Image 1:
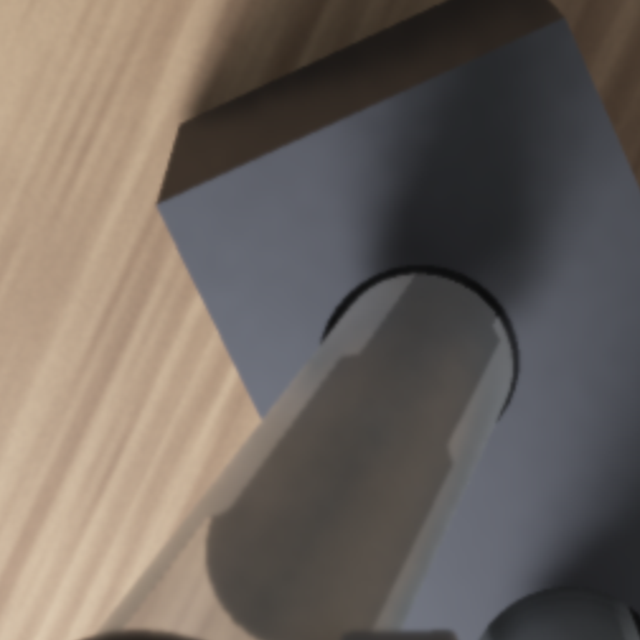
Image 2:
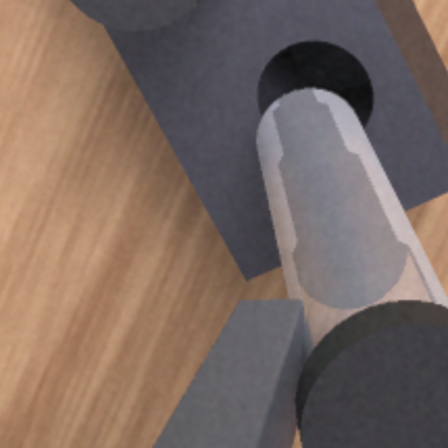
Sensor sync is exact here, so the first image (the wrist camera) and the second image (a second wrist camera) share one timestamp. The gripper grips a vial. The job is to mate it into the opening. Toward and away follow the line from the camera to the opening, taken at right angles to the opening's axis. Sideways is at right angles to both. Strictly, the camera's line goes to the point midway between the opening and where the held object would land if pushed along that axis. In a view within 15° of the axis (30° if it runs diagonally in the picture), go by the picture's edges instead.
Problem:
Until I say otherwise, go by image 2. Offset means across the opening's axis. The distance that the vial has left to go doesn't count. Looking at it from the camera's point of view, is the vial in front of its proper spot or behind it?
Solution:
behind
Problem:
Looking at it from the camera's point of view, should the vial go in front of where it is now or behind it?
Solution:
front
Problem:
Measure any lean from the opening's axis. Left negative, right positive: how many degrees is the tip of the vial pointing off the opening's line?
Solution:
-12°
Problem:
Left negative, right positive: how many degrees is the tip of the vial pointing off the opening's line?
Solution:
-12°
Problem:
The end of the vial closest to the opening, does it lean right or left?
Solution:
It leans left.
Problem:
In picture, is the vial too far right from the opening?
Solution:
Yes
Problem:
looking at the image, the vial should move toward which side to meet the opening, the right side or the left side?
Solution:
the left side
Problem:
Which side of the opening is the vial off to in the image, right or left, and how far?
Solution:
Right, 1.5 mm
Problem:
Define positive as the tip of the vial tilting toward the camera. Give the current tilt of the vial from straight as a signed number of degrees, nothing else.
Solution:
-6
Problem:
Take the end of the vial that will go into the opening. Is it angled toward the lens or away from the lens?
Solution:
Away from the lens
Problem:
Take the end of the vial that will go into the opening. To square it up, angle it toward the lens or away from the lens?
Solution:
Toward the lens
